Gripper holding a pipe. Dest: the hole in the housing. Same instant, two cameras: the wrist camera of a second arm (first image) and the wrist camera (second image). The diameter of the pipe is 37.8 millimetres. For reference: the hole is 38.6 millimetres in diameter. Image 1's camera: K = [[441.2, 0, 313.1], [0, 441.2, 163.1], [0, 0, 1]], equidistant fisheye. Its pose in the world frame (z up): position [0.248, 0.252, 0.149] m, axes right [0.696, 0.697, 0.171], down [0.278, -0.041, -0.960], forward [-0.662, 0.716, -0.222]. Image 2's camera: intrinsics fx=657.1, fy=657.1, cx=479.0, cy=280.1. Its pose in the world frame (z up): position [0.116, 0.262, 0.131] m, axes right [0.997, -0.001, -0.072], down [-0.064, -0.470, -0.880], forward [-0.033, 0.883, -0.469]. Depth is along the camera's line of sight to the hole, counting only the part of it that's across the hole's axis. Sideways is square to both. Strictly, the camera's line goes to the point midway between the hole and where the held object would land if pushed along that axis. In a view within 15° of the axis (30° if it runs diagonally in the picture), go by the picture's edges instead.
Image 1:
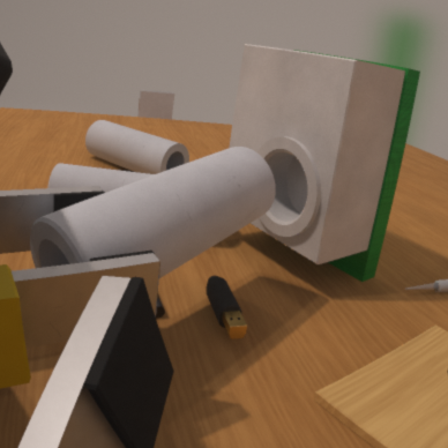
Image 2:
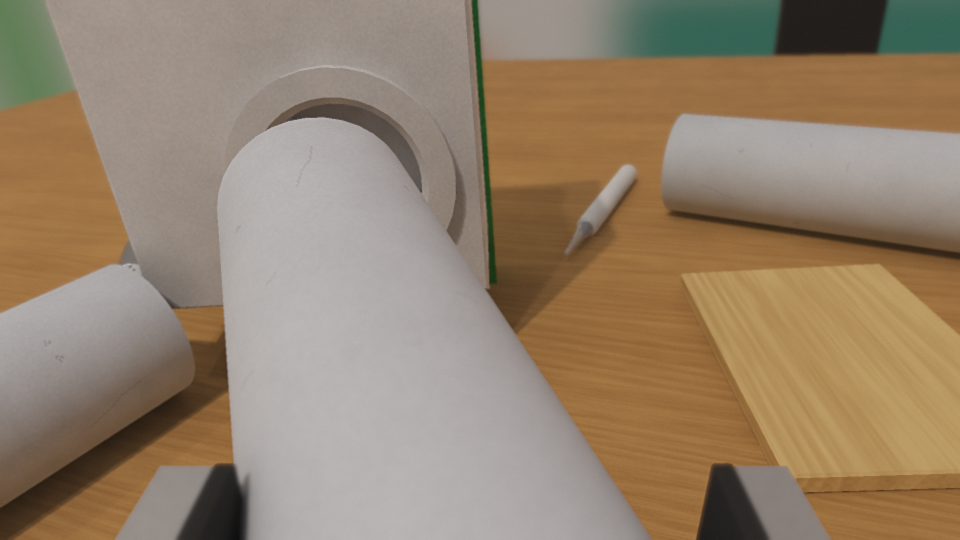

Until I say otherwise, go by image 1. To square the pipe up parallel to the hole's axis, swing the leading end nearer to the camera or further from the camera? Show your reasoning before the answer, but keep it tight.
If it were straight, the pipe would be seen about 54° from end-on
It's seen about 39° from end-on
Its tail end leans 54 - 39 = 15° nearer to the camera, so its leading end points further from the camera
Final answer: Nearer
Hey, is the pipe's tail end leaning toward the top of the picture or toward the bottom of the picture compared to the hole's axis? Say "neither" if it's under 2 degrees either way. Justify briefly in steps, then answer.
Leading end at (243, 183)
50 mm back along its center line: (176, 215)
If it were straight, that would be at (153, 190)
The difference has a component of 26.1 px toward the bottom of the picture
At about 2.34 px/mm, that's 26.1 / 2.34 = 11.2 mm
Its tail end leans asin(11.2 / 50) = 13° that way, so its leading end points toward the top of the picture
Final answer: Down
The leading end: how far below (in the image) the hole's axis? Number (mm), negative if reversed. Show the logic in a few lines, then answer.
Leading end at (243, 183), hole at (280, 187)
Gap along the axis ≈ 27.3 mm
Pushed straight in, it lands at (283, 179)
Its miss has a component of 7.2 px toward the top of the picture
Scale that way ≈ 1.83 px/mm
Offset = 7.2 / 1.83 = 3.9 mm
Final answer: -3.9
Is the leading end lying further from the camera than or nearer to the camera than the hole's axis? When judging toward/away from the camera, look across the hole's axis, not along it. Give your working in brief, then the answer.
Image 1: leading end at (243, 183), hole at (280, 187)
Image 2: leading end at (318, 210), hole at (341, 186)
Let g be the gap along the axis, d the offset away from image 1's camera, and s the offset downward in image 1
s ≈ -3.9 mm
In image 1 it looks 18.5 mm out along the axis: 0.75 g + 0.66 d + 0.01 s = 18.5
In image 2 it looks -1.7 mm across the axis (right is positive): -0.54 d + 0.84 s = -1.7
Solving: g = 27.3 mm, d = -2.9 mm
Final answer: Nearer
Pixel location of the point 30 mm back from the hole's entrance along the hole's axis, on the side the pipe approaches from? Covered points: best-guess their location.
(236, 191)
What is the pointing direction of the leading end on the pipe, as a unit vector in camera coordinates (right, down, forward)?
[0.44, -0.23, 0.87]
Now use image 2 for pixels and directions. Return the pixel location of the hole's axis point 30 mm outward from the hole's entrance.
(313, 237)
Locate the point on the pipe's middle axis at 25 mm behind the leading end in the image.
(340, 272)
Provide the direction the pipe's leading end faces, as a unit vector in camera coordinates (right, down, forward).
[-0.34, -0.51, 0.79]
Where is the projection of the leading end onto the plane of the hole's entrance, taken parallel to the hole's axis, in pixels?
(343, 166)
